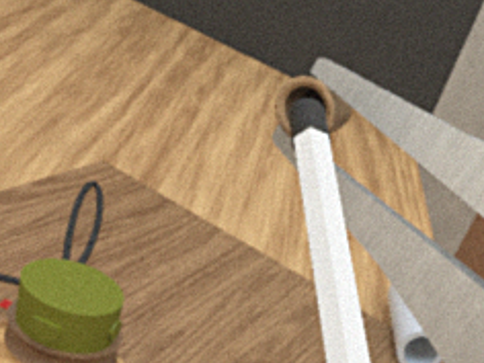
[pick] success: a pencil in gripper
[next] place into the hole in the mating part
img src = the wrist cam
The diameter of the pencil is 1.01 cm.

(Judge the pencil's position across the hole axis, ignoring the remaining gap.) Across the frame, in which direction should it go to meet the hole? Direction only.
left

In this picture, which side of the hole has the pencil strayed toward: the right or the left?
It has strayed toward the right.

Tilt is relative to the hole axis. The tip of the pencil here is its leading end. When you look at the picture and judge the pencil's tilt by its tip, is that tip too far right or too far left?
The tip is too far left.

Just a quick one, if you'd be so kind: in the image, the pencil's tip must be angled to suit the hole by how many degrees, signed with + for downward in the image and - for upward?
+32°

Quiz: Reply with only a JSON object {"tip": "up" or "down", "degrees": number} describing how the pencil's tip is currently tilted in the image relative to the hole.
{"tip": "up", "degrees": 32}
